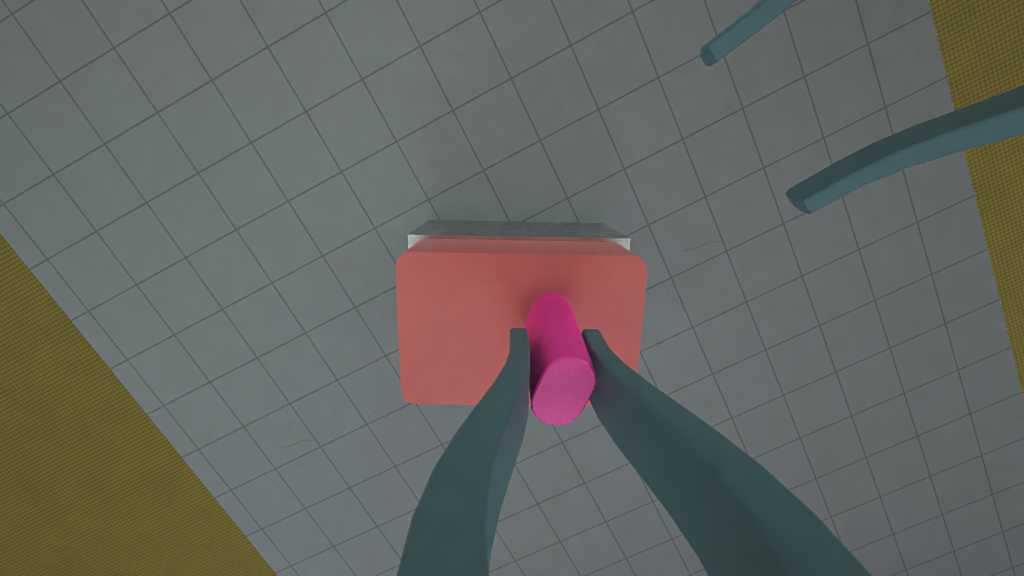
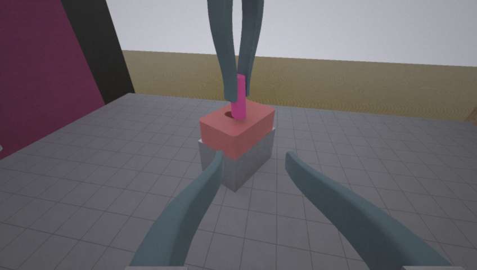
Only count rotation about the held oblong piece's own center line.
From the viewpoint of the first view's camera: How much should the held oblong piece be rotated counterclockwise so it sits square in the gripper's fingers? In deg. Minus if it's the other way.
+21
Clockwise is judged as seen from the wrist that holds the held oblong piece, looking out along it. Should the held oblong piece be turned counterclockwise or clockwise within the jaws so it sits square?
Counterclockwise
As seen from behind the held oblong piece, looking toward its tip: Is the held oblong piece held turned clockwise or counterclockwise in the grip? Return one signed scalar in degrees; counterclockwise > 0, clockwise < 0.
-21
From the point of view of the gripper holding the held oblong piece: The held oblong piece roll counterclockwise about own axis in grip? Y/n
No
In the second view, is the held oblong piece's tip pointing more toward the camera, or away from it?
Away
